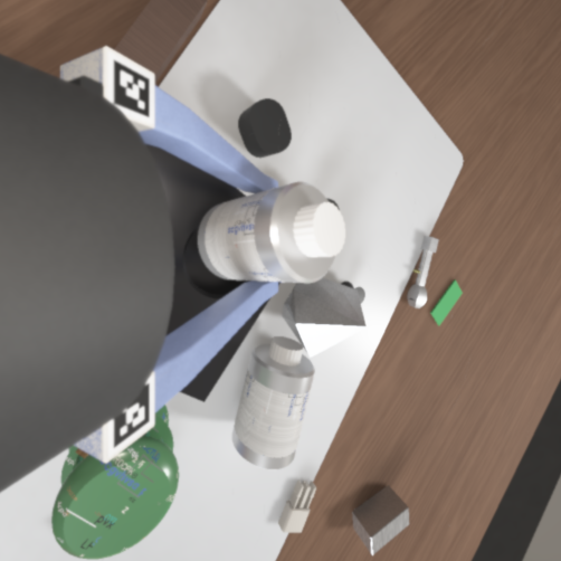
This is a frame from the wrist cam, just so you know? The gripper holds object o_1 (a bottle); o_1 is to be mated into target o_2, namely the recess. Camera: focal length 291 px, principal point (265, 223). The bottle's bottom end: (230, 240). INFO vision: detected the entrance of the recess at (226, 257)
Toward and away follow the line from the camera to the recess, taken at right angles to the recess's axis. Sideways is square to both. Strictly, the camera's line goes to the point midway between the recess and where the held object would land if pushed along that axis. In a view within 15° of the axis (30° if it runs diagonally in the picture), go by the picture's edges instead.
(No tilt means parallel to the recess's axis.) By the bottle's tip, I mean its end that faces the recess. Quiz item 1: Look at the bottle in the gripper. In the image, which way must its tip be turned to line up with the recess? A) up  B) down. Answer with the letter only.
A

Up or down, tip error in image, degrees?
Down 18°

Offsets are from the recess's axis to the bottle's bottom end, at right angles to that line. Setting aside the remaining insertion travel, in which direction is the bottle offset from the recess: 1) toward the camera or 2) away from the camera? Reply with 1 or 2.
1

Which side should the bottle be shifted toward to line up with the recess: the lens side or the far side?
the far side

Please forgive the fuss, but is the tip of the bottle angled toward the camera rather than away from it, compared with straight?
Yes

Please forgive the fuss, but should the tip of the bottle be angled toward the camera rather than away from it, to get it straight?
No

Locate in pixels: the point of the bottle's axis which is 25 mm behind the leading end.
(253, 237)

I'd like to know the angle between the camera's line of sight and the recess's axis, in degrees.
21°

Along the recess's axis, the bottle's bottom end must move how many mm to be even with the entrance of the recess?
8.9 mm

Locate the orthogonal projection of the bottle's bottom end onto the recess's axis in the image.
(230, 259)

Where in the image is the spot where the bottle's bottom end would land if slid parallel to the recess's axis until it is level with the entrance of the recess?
(226, 239)
